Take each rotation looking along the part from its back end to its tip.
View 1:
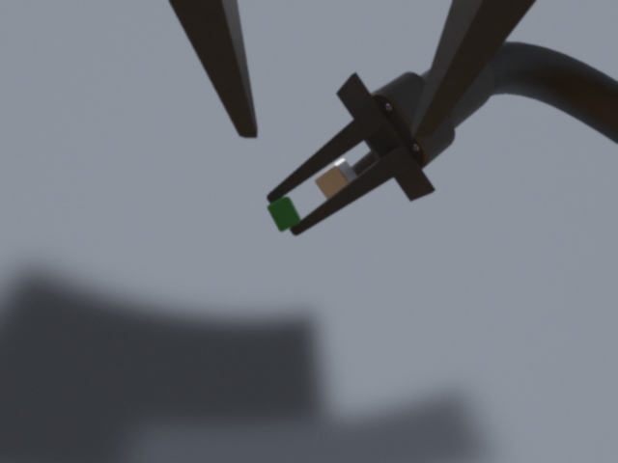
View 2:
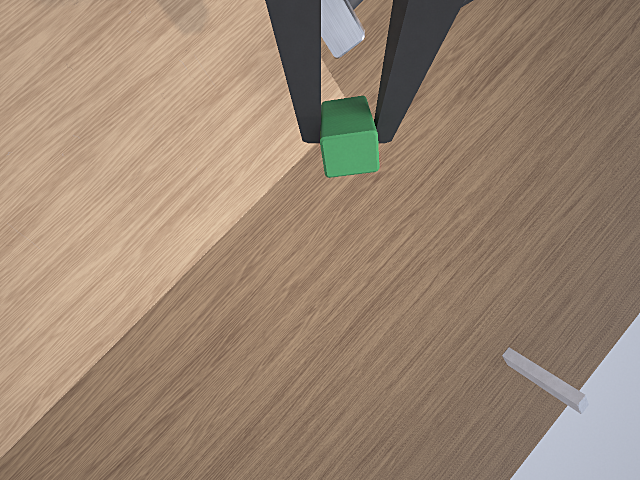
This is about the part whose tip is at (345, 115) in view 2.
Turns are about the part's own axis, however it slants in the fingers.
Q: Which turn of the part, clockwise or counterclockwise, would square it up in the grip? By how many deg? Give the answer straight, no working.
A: clockwise, 8.4 degrees

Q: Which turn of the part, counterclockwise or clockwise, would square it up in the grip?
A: clockwise
